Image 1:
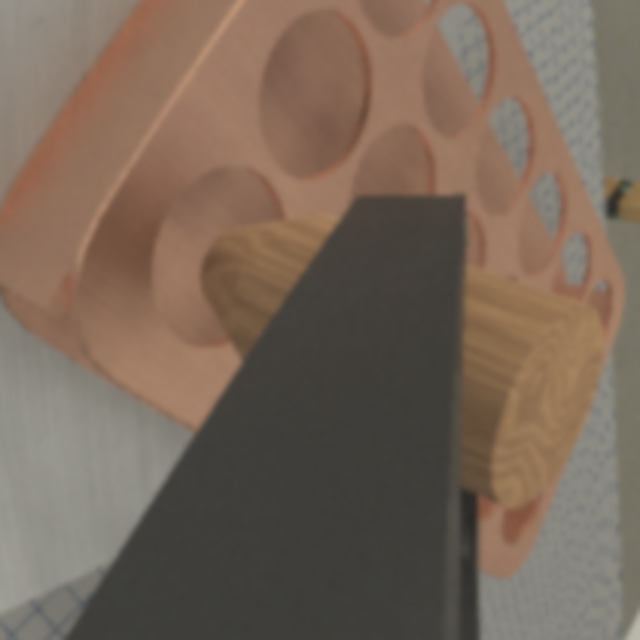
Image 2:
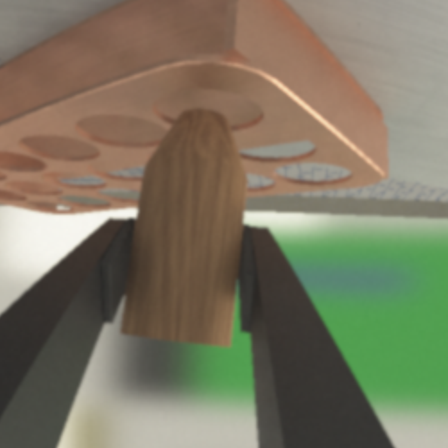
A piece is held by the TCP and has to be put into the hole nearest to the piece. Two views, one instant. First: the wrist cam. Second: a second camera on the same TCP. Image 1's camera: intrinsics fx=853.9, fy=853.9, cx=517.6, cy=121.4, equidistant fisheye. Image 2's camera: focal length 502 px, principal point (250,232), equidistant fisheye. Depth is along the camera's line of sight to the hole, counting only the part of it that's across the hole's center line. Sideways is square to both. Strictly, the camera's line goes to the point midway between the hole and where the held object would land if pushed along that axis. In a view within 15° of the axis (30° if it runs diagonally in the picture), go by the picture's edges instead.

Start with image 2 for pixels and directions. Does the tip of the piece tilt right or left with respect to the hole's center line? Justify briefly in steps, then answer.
Tip at (204,120)
50 mm back along its center line: (180,298)
If it were straight, that would be at (191,300)
The difference has a component of 11.0 px left
At about 3.85 px/mm, that's 11.0 / 3.85 = 2.9 mm
Its rear end leans asin(2.9 / 50) = 3° that way, so its tip points right
Answer: Right
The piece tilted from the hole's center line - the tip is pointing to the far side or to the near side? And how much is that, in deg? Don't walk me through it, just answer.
Far side, 4°
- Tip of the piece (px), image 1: (232,268)
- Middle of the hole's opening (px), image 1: (224,258)
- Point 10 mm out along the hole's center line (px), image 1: (266,272)
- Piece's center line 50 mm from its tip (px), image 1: (481,379)
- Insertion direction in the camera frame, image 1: [-0.88, -0.13, 0.45]
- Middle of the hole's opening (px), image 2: (207,112)
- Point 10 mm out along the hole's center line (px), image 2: (205,145)
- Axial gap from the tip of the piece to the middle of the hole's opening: 2.6 mm
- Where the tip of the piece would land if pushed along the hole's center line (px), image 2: (204,111)
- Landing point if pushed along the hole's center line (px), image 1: (222,264)
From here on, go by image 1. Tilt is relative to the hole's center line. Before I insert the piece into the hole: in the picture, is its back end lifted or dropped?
Dropped
